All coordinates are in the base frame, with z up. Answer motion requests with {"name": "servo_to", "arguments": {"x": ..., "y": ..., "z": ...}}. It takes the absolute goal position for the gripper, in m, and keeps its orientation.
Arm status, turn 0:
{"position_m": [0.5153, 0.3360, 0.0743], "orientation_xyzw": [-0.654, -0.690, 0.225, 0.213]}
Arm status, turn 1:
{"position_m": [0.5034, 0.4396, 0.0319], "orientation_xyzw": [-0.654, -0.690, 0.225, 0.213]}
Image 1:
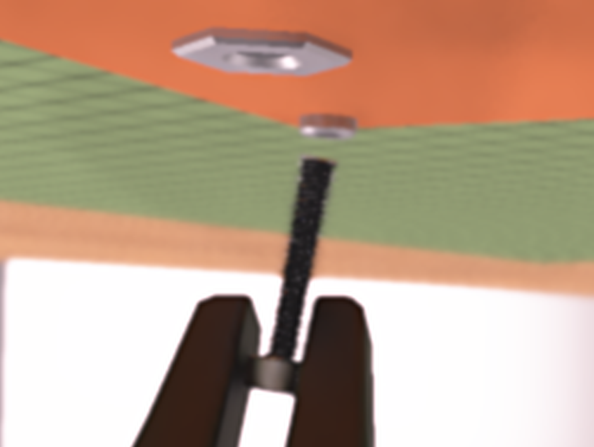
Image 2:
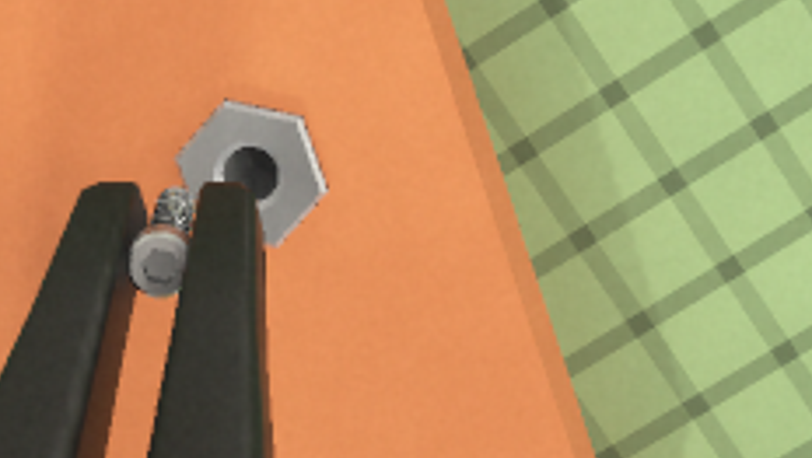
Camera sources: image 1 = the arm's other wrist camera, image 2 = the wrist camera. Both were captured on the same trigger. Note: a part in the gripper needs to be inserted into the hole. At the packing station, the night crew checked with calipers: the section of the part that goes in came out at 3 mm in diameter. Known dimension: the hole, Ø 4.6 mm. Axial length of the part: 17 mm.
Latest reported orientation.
[-0.654, -0.690, 0.225, 0.213]
